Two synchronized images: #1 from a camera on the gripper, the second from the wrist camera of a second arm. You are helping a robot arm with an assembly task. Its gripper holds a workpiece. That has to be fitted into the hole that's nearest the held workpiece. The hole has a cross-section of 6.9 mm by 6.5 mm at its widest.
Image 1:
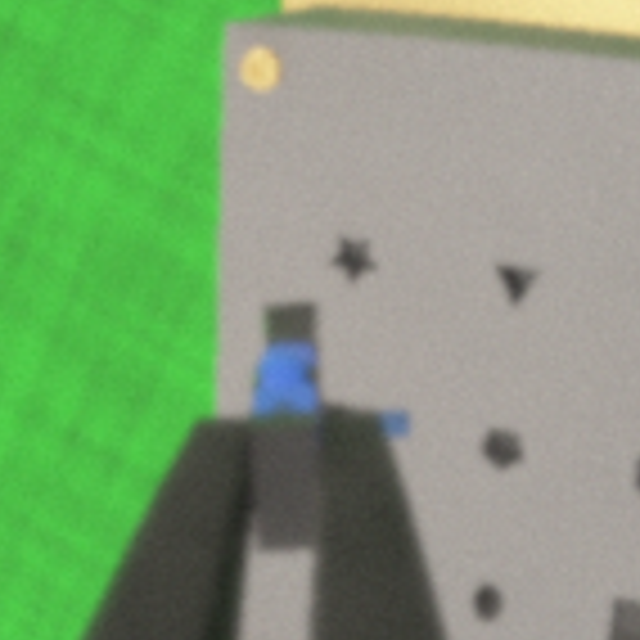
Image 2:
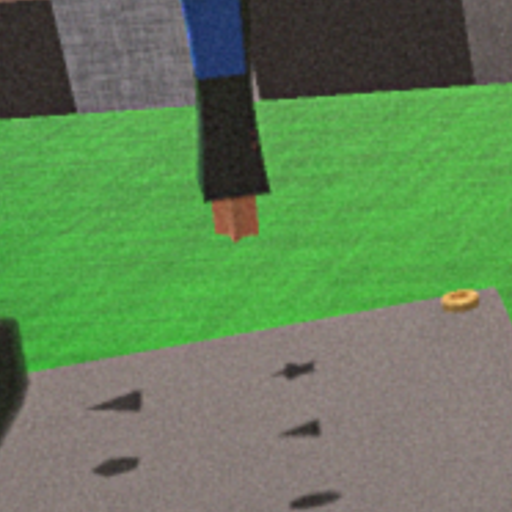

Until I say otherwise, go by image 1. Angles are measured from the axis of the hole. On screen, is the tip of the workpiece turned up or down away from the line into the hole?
down
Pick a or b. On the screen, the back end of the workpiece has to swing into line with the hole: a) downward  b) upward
a
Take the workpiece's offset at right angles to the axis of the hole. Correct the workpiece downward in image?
No
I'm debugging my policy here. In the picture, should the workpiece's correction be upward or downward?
Upward
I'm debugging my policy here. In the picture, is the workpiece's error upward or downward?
Downward
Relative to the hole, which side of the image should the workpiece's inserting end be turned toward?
Right
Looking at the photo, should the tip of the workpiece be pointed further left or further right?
It should be pointed further right.
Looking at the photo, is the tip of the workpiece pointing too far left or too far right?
It's pointing too far left.
